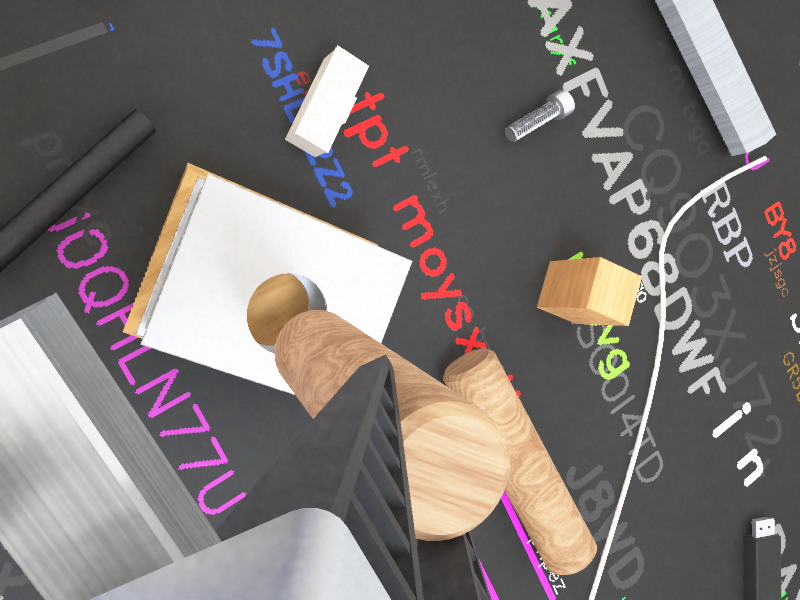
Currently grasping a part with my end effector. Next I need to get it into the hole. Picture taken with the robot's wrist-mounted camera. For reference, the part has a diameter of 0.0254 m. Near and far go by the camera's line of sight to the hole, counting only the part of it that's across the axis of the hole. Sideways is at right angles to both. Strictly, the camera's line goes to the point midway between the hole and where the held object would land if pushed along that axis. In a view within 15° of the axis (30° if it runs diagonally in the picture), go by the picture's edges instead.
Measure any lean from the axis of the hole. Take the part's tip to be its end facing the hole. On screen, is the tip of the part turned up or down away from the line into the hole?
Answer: up

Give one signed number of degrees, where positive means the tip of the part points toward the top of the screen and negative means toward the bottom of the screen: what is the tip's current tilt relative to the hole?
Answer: 3.9

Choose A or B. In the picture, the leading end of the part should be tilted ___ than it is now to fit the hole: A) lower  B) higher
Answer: A

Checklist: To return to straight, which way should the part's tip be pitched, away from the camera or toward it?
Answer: The tip should be pitched 2.7° toward the camera.

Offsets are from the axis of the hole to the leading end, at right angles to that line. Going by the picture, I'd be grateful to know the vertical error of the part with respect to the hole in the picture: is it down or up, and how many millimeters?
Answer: Down, 6 mm

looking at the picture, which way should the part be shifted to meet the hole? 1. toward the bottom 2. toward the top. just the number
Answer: 2

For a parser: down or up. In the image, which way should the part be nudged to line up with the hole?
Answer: up
